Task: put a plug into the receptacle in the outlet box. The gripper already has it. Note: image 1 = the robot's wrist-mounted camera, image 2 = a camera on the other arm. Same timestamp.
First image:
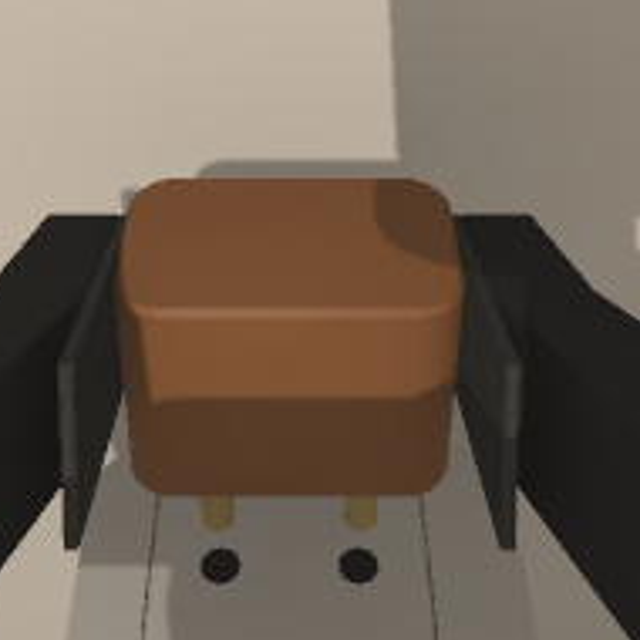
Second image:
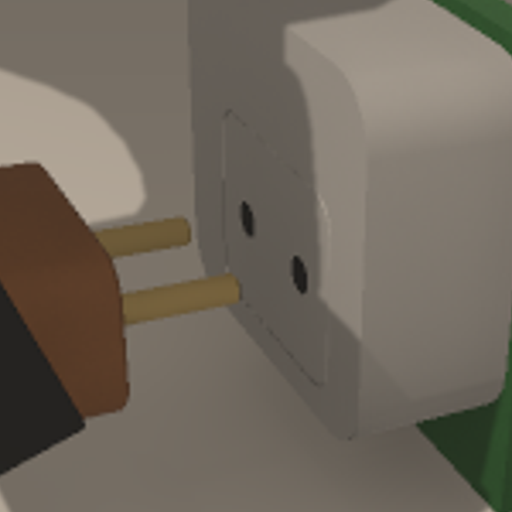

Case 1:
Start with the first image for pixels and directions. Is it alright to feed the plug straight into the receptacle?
Yes. It's lined up and straight, so slide it straight in.
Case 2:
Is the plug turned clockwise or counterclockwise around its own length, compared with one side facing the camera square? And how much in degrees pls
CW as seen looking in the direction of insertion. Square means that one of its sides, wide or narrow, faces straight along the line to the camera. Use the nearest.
0°
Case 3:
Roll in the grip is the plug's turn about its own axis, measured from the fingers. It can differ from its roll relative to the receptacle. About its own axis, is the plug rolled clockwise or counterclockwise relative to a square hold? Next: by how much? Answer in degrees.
0°
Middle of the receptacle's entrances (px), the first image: (289, 565)
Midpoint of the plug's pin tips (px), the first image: (289, 519)
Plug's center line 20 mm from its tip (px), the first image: (289, 414)
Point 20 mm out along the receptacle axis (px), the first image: (289, 466)
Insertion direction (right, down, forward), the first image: [0.00, 0.87, 0.50]
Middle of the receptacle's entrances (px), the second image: (272, 246)
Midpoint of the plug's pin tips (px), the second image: (211, 258)
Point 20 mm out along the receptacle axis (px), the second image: (141, 271)
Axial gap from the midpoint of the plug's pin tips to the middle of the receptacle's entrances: 9.6 mm
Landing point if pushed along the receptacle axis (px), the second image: (272, 246)
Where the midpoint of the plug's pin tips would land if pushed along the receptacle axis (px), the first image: (289, 565)
